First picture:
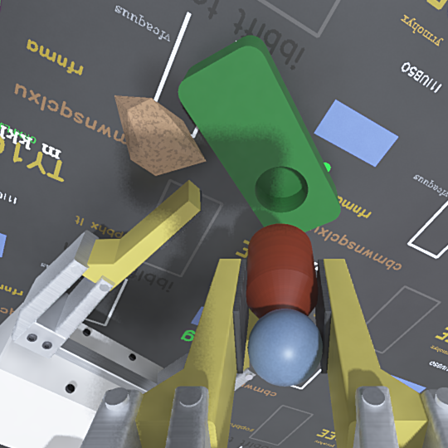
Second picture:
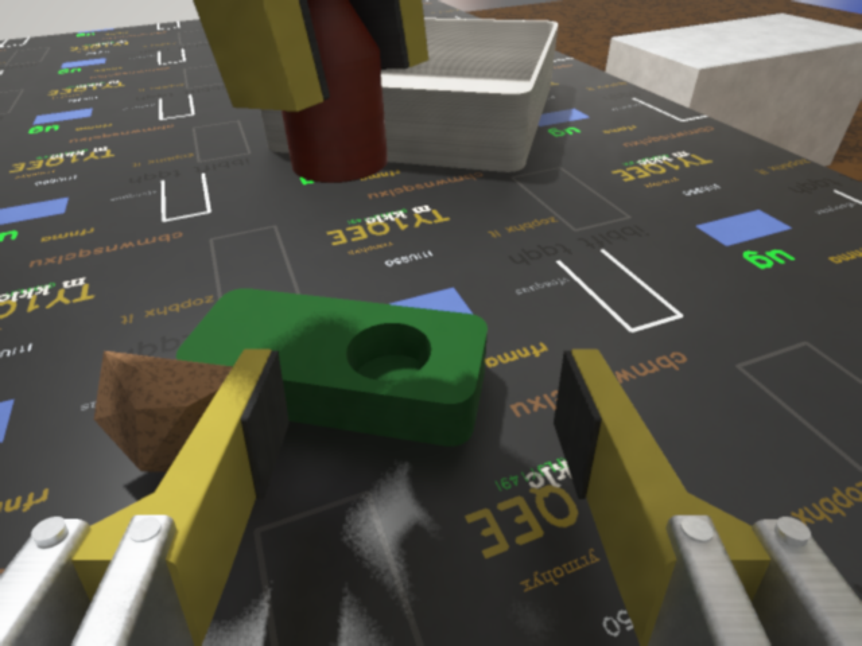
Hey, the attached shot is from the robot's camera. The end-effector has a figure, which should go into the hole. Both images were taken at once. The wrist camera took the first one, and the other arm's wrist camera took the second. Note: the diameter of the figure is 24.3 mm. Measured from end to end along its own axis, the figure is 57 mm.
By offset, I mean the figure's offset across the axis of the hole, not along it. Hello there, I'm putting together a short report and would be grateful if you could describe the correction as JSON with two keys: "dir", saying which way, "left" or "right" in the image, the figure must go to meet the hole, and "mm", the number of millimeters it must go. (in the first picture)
{"dir": "right", "mm": 1.0}

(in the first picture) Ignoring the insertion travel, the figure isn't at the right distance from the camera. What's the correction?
Move it farther from the camera.

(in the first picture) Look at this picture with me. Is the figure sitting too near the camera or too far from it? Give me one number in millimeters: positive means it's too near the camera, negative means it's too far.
+9.9 mm
